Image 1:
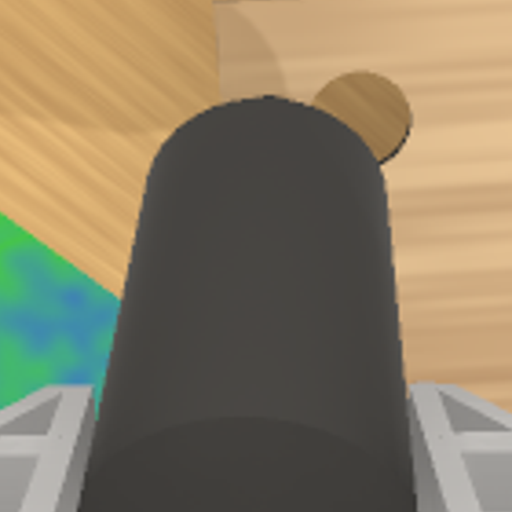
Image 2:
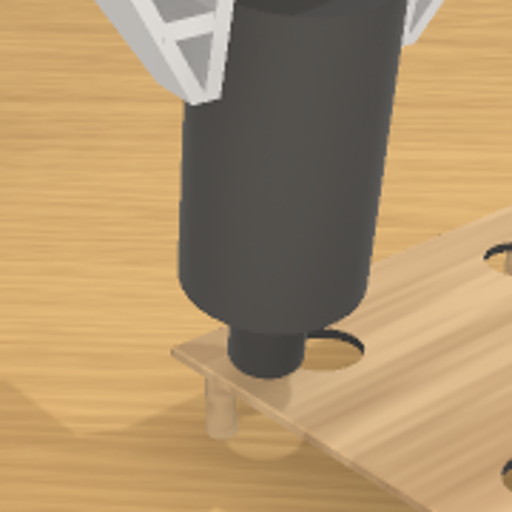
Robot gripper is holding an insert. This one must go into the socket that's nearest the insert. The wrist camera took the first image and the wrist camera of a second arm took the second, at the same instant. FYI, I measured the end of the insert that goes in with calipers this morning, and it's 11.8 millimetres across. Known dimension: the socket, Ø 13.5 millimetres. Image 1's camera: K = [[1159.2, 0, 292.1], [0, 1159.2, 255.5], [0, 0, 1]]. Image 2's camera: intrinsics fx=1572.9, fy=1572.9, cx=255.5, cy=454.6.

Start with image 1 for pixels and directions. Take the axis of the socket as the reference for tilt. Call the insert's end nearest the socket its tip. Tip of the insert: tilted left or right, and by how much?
Right by 4°

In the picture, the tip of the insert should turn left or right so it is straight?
left

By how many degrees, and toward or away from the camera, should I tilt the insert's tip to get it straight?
10 degrees, away from the camera.
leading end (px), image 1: (270, 135)
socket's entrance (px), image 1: (359, 122)
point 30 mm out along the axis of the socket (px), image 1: (383, 217)
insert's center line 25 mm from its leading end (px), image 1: (263, 252)
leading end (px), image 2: (265, 355)
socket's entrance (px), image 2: (322, 349)
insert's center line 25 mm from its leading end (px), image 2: (277, 221)
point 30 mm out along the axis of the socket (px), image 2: (324, 173)
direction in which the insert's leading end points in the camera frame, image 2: [-0.06, 0.72, 0.69]
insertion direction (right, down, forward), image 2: [0.01, 0.83, 0.56]
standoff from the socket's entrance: 3 mm
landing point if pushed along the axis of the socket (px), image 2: (265, 373)
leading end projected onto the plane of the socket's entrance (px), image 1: (269, 126)

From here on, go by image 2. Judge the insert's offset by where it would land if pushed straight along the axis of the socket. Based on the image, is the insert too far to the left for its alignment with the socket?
Yes

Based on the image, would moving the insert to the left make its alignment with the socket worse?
Yes
